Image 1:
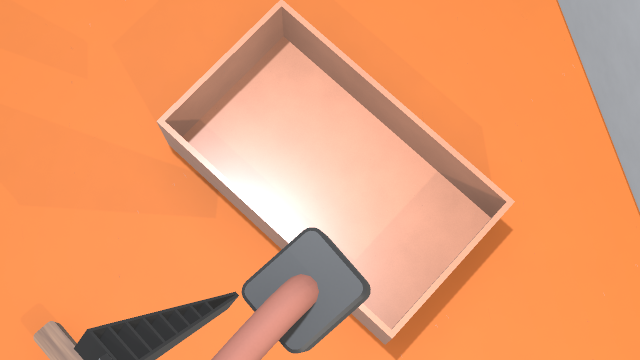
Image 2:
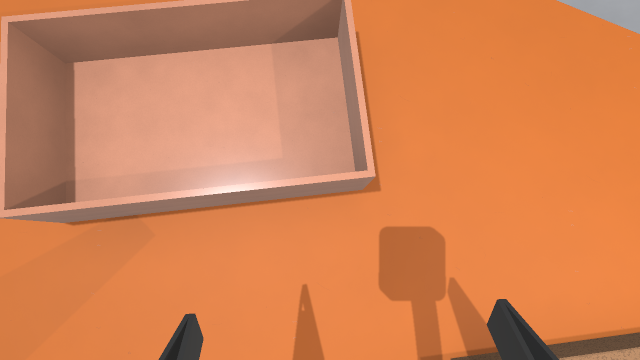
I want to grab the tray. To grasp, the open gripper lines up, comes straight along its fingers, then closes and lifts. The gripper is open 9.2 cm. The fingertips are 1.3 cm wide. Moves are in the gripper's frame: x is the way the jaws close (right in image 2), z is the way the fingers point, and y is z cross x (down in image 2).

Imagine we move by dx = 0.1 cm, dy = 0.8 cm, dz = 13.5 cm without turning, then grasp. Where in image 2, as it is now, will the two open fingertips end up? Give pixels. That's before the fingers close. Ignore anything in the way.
(251, 136) and (400, 131)

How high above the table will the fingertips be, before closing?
4.4 cm

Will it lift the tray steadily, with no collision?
Yes.

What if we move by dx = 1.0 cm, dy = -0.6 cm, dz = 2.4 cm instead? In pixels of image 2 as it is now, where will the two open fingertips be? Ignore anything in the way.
(239, 255) and (496, 244)

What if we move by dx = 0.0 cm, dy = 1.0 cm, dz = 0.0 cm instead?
(205, 344) and (484, 330)

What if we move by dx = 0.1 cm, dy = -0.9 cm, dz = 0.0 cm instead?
(196, 309) and (501, 295)
